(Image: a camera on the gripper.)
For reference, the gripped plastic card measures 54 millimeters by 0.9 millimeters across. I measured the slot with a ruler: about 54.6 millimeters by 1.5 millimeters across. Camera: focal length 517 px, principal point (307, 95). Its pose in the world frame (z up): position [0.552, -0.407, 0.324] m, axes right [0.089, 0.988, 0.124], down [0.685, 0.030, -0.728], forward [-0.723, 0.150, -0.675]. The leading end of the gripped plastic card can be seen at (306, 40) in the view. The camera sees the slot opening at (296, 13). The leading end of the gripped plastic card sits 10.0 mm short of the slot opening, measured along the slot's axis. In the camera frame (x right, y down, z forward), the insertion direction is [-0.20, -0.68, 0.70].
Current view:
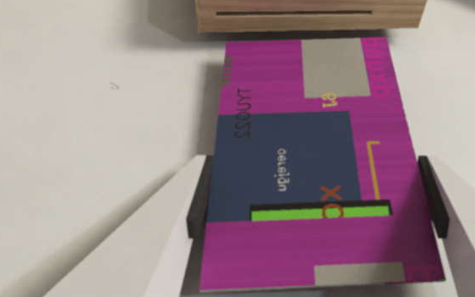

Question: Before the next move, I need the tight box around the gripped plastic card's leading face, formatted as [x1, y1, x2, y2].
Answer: [230, 37, 382, 43]

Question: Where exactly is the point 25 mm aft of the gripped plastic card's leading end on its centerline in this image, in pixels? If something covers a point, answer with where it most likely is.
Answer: (310, 92)

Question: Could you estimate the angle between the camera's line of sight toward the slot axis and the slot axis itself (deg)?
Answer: 36.5

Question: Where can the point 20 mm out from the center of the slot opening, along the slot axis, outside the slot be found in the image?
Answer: (307, 49)

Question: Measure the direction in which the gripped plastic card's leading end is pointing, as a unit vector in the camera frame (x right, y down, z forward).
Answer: [-0.04, -0.70, 0.71]

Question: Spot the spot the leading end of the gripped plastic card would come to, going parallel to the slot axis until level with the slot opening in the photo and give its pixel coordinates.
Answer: (301, 23)

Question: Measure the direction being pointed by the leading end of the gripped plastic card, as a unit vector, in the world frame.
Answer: [-1.00, 0.04, 0.02]

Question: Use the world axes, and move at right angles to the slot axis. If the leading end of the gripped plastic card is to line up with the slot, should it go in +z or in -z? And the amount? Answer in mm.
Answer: 4 mm +z

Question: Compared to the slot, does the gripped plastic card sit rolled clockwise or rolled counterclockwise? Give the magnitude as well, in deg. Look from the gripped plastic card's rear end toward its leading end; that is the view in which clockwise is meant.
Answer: 7.5° counterclockwise

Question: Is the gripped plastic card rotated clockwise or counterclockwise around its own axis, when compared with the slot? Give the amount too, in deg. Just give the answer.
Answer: 7.5° counterclockwise

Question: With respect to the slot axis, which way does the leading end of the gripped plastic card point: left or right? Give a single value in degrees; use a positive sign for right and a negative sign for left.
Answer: 8.8

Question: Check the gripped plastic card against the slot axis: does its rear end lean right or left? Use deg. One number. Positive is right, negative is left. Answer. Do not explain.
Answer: -8.8

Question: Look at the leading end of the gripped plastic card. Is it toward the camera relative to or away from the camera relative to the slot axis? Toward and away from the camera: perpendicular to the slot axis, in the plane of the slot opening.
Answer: Away

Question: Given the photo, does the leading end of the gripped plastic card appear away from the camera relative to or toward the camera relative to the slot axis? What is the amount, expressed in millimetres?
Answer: 4 mm away

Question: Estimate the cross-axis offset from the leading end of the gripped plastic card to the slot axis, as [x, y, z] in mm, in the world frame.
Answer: [0.2, -2.1, 3.9]

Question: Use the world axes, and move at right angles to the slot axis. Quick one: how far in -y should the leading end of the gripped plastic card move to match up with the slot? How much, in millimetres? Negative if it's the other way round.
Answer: 2

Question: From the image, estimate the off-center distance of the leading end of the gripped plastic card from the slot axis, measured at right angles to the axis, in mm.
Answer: 4
